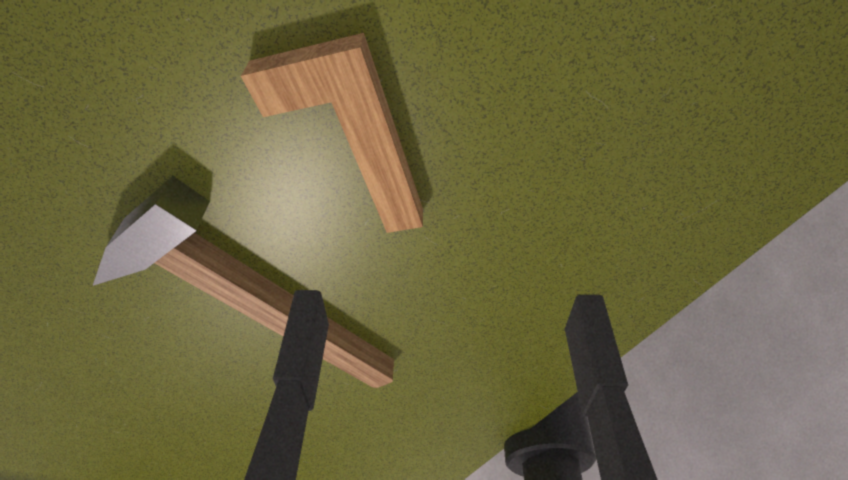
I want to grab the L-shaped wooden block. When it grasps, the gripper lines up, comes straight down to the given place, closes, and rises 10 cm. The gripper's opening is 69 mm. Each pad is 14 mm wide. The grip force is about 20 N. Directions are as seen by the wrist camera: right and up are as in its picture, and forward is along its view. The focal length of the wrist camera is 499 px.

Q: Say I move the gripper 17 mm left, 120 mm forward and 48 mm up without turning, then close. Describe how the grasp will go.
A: It's held firmly, and lifts cleanly.

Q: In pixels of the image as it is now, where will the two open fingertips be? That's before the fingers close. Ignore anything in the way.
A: (338, 185) and (469, 187)

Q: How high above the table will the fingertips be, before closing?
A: 8 mm

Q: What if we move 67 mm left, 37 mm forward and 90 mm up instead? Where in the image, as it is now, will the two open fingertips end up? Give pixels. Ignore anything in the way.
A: (158, 44) and (350, 45)

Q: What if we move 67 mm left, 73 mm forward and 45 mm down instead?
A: (203, 389) and (363, 392)
